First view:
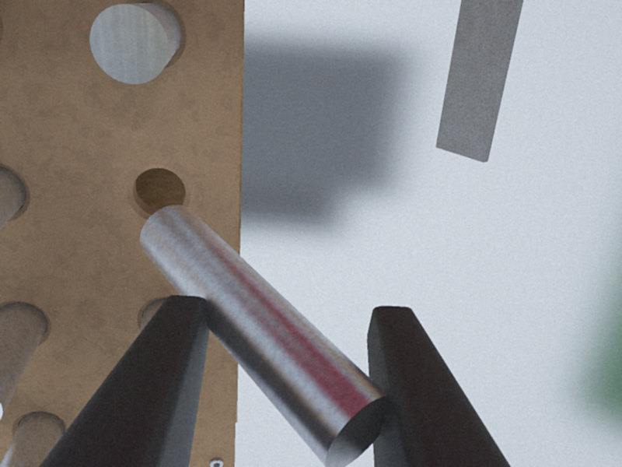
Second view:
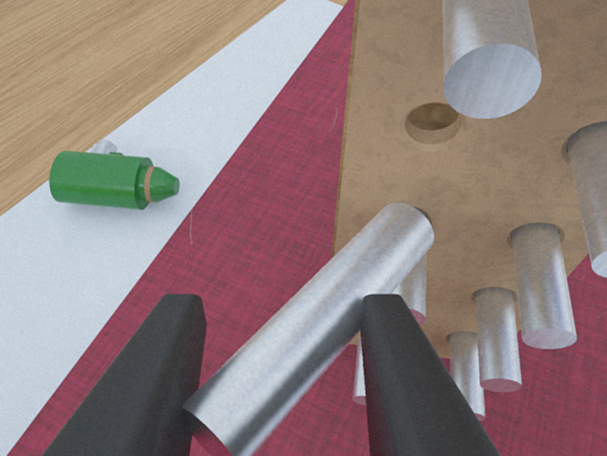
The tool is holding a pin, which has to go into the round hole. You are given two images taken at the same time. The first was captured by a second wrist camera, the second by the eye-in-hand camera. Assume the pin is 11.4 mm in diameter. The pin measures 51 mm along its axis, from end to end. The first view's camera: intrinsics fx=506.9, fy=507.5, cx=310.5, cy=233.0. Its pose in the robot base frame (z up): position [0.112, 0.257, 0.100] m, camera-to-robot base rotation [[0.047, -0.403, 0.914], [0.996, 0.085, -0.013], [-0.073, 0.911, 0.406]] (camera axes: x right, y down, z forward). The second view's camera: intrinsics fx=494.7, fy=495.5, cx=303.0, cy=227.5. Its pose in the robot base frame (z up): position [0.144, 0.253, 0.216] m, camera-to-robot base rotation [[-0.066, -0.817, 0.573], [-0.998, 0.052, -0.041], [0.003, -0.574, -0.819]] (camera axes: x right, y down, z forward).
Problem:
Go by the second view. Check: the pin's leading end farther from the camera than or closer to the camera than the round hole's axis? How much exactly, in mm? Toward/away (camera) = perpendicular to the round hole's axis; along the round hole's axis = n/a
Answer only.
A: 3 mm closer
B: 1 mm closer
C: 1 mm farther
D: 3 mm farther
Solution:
C
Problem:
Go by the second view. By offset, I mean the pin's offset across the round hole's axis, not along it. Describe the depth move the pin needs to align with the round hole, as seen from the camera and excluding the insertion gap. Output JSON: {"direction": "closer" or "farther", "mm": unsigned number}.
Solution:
{"direction": "closer", "mm": 1}
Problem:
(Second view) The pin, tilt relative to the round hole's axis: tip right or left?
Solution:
right
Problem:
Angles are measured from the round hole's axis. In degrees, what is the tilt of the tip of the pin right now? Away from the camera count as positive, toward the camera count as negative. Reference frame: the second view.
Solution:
+15°
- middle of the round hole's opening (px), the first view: (159, 194)
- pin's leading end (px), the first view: (169, 232)
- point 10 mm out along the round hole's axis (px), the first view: (154, 210)
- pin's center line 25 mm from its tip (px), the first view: (244, 311)
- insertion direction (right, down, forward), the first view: [-0.17, -0.41, 0.89]
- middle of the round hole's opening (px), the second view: (432, 128)
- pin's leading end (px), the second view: (406, 228)
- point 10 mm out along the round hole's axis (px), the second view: (432, 162)
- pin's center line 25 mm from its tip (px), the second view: (326, 313)
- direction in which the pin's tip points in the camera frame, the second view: [0.62, -0.54, 0.56]
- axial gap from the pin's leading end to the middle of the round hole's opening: 26 mm
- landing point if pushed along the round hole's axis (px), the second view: (410, 132)
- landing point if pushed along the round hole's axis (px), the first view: (178, 186)
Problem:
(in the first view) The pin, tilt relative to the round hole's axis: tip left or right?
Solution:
left
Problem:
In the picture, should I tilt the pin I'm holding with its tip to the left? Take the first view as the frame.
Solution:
No
